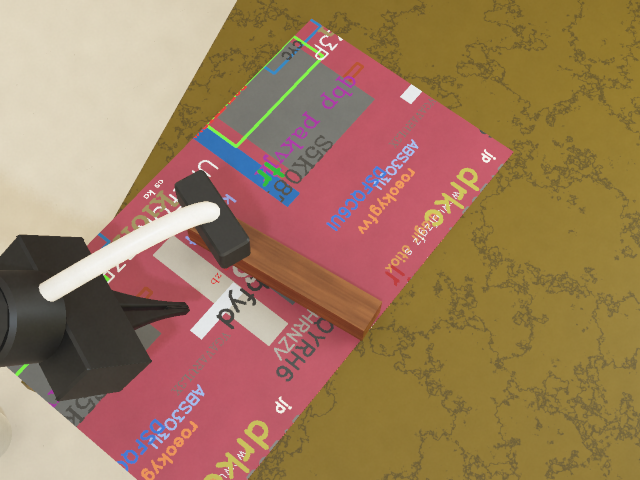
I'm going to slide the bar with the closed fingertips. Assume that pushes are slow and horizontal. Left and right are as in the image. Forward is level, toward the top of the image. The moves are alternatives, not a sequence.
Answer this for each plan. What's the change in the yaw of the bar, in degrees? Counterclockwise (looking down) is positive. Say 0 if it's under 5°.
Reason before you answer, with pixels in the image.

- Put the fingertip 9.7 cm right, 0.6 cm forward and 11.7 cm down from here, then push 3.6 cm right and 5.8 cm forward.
Center of mass: (283, 269)
Path: (306, 346) to (345, 287)
Looking along the push, its line passes 5.9 cm right of the center of mass.
Pushing on the right turns it counterclockwise.
Answer: 18

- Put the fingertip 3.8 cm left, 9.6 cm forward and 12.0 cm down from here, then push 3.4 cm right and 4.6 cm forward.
Center of mass: (283, 269)
Path: (166, 256) to (204, 214)
Looking along the push, its line passes 9.8 cm left of the center of mass.
Pushing on the left turns it clockwise.
Answer: -11

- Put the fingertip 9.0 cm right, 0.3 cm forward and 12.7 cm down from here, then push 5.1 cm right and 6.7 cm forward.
Center of mass: (283, 269)
Path: (299, 352) to (353, 285)
Looking along the push, its line passes 6.1 cm right of the center of mass.
Pushing on the right turns it counterclockwise.
Answer: 22

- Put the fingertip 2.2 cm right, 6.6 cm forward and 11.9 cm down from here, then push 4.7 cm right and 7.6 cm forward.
Center of mass: (283, 269)
Path: (227, 285) to (278, 213)
Looking along the push, its line passes 3.6 cm left of the center of mass.
Pushing on the left turns it clockwise.
Answer: -35

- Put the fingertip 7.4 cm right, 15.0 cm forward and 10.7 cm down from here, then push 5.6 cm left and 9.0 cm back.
Center of mass: (283, 269)
Path: (284, 201) to (223, 287)
Looking along the push, its line passes 3.5 cm right of the center of mass.
Pushing on the right turns it counterclockwise.
Answer: 38

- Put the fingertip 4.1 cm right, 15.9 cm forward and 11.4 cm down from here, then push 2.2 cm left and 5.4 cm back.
Center of mass: (283, 269)
Path: (251, 195) to (226, 245)
Looking along the push, its line passes 6.0 cm right of the center of mass.
Pushing on the right turns it counterclockwise.
Answer: 18
